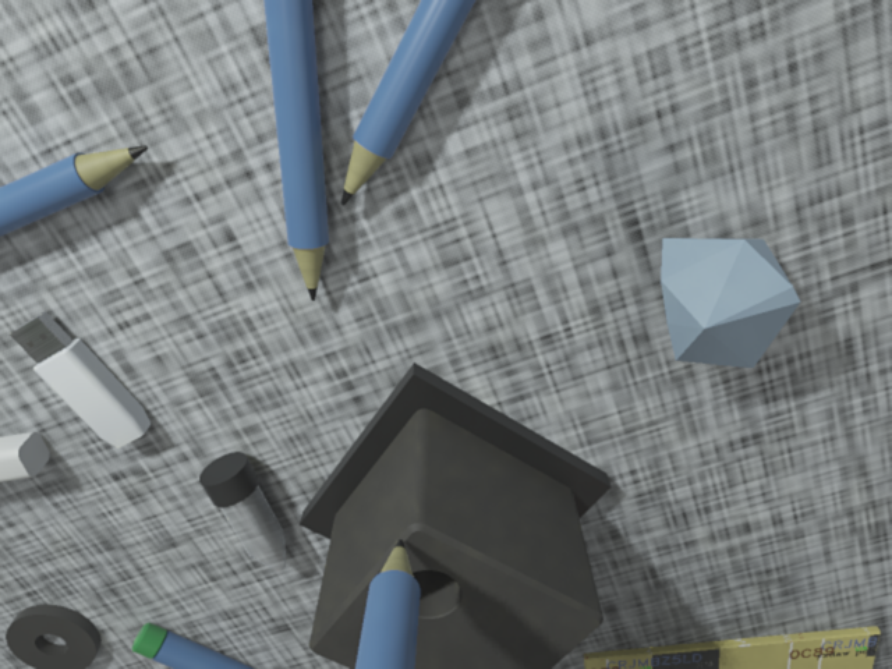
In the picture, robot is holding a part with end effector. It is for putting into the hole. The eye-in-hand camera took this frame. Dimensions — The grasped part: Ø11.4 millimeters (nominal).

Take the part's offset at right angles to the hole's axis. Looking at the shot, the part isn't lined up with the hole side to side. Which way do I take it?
Right
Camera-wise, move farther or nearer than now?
Farther
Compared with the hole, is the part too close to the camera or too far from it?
Too close
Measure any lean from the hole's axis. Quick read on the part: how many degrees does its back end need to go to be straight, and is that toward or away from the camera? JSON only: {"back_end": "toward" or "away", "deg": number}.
{"back_end": "away", "deg": 8}
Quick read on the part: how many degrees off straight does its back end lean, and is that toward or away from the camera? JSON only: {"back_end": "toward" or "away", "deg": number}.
{"back_end": "toward", "deg": 8}
